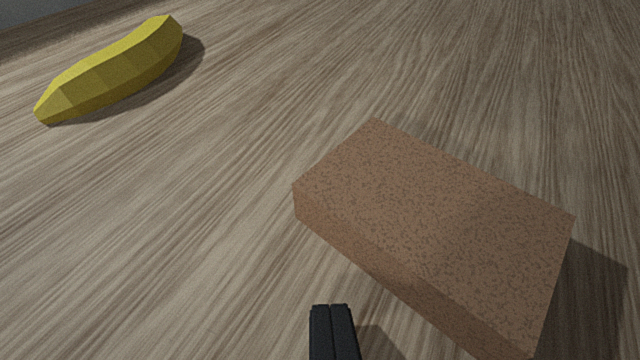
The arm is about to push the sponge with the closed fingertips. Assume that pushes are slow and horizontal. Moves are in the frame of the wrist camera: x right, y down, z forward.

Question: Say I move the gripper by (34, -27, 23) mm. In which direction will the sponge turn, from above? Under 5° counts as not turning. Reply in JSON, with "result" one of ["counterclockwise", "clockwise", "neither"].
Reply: {"result": "neither"}

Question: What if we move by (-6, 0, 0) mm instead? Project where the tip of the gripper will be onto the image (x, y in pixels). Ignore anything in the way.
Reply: (316, 316)
